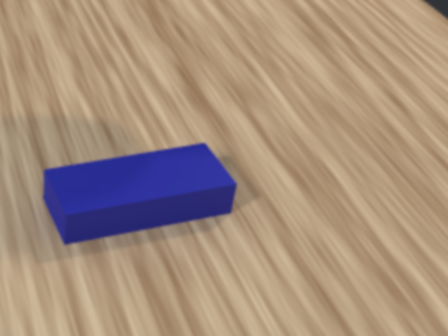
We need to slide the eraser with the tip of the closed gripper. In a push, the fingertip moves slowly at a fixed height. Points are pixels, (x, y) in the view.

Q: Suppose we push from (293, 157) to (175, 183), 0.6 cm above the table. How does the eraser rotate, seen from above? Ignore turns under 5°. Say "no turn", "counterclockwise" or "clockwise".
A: no turn

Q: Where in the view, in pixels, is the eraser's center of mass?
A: (137, 191)
